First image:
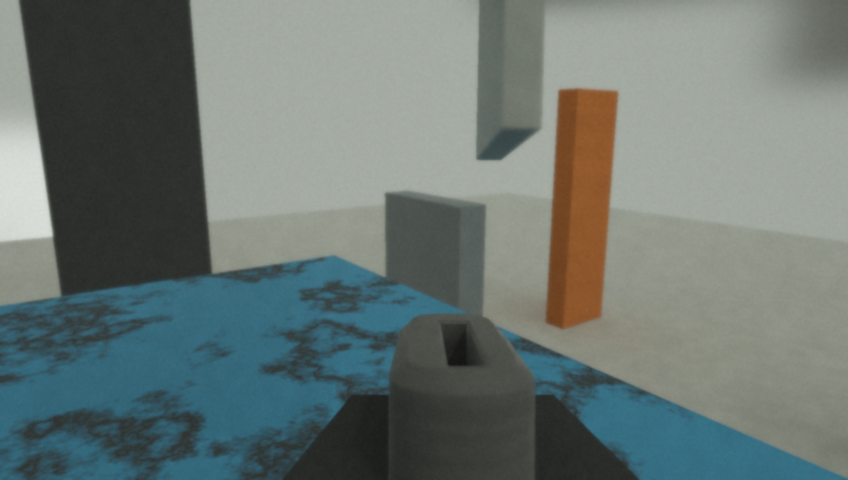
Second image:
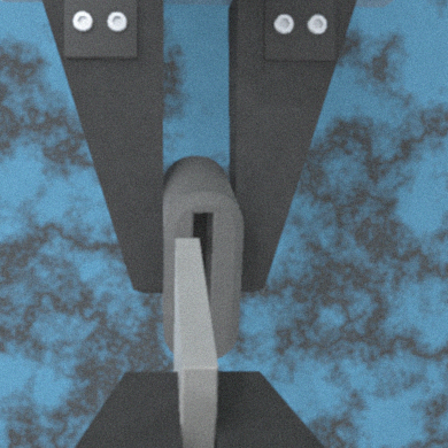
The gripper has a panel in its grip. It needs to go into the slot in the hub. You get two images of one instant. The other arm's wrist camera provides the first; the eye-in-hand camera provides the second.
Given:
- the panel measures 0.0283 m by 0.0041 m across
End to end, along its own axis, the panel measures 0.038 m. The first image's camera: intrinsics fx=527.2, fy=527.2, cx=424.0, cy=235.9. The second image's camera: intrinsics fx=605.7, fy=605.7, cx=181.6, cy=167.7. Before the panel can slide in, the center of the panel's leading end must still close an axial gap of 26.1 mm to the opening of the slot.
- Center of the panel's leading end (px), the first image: (501, 148)
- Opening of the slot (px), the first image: (459, 339)
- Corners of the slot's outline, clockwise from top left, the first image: (440, 321), (466, 321), (486, 365), (448, 365)
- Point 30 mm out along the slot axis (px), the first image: (459, 126)
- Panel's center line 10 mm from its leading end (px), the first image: (503, 70)
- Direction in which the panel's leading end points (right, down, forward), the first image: [-0.02, 1.00, 0.03]
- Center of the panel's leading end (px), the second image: (185, 311)
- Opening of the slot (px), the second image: (202, 273)
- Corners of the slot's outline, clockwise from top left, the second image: (193, 213), (213, 213), (209, 329), (191, 329)
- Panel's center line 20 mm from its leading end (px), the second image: (190, 379)
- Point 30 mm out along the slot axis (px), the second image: (215, 351)
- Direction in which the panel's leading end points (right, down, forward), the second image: [-0.03, -0.28, 0.96]
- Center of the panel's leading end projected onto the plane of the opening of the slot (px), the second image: (179, 249)
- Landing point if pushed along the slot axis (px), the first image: (501, 348)

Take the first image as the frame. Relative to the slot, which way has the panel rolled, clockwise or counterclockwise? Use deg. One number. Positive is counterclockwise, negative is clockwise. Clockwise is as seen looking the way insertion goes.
0

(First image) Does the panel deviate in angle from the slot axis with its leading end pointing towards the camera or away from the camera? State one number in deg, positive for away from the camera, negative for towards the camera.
1

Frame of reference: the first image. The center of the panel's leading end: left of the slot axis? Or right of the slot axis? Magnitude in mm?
6 mm right

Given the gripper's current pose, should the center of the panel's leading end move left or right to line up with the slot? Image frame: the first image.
Left

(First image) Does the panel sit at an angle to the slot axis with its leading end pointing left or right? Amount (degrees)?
1° left

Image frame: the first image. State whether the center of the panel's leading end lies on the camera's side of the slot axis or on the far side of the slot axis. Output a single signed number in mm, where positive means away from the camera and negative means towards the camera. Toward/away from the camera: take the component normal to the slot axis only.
-5

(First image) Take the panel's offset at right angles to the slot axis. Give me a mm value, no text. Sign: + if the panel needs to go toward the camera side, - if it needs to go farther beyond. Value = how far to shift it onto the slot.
-5

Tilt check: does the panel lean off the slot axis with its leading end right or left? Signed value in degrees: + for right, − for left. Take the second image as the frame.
1
